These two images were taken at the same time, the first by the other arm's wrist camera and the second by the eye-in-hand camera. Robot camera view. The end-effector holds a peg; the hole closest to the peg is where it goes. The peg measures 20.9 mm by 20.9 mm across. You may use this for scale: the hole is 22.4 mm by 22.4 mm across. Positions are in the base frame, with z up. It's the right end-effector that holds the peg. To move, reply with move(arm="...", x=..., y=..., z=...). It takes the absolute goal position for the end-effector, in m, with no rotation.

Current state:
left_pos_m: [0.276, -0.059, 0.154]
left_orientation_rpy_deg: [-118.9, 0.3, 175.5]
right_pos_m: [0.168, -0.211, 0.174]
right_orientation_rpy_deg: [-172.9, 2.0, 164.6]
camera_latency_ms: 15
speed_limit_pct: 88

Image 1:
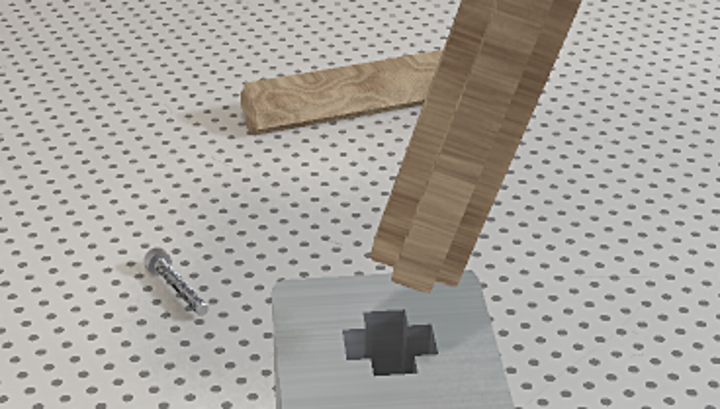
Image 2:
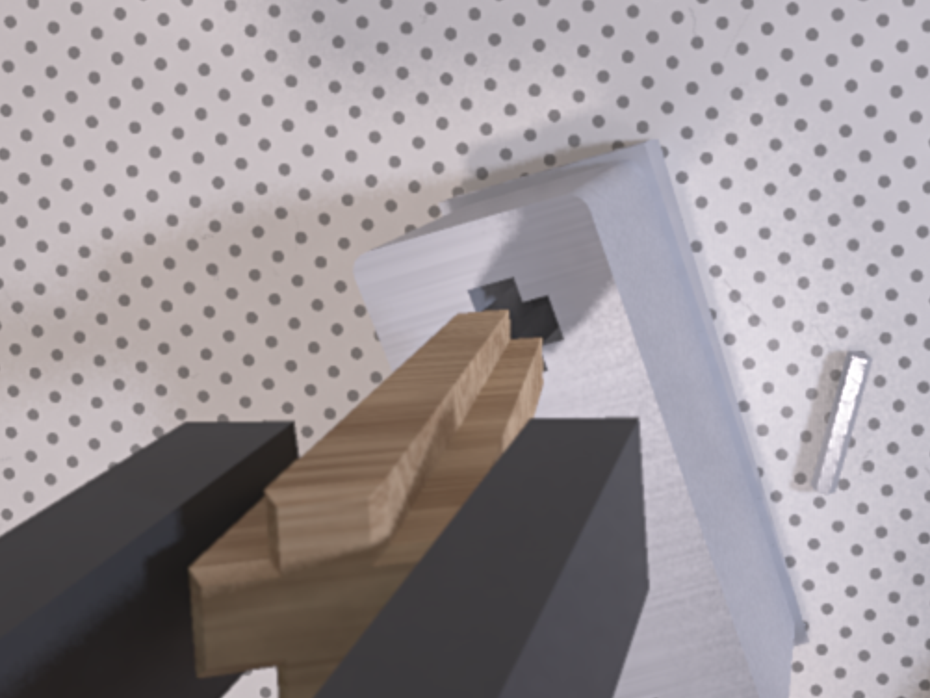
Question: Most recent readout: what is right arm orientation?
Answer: [-172.9, 2.0, 164.6]
